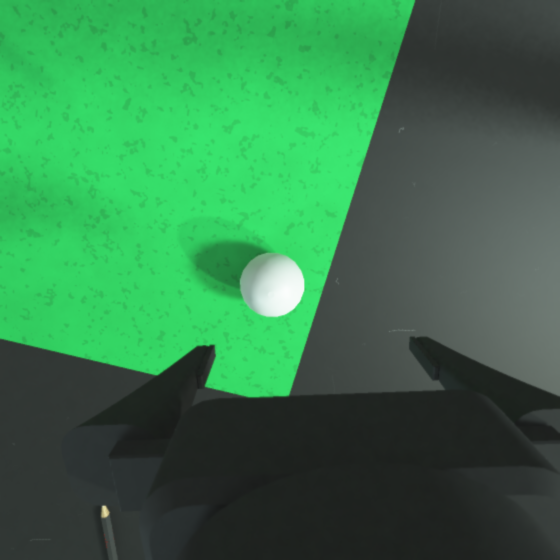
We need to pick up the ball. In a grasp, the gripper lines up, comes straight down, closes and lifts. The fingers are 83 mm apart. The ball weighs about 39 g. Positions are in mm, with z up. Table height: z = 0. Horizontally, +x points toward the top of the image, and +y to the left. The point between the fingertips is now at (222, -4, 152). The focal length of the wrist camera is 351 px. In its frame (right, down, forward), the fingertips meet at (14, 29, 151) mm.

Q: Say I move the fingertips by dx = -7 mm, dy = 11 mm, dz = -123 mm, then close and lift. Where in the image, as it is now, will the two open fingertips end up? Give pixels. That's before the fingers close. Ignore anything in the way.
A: (230, 283) and (338, 279)

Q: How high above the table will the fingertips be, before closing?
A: 30 mm

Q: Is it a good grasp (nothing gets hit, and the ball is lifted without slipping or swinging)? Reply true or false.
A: true

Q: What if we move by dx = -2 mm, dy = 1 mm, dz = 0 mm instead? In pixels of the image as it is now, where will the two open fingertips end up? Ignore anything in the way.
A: (213, 354) and (406, 347)

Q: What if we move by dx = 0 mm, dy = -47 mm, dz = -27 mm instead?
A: (318, 325) and (484, 318)
